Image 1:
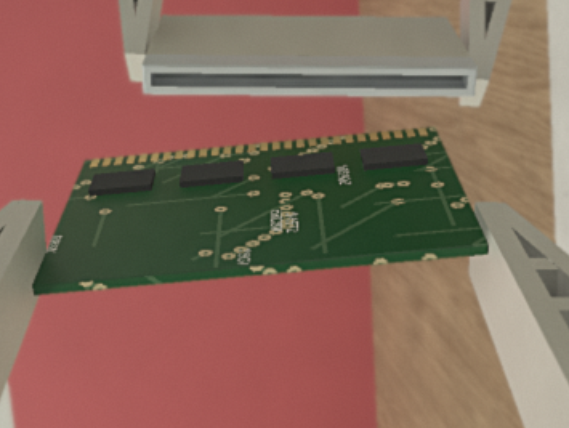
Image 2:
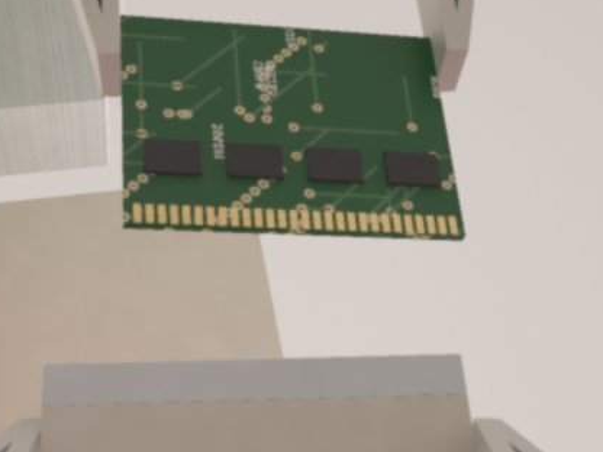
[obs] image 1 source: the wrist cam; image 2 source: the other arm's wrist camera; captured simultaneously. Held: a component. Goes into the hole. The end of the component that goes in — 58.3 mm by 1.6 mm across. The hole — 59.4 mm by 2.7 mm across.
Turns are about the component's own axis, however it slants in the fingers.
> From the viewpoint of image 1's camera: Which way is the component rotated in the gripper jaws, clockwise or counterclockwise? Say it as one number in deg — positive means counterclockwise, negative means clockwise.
6

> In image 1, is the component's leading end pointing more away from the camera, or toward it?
away
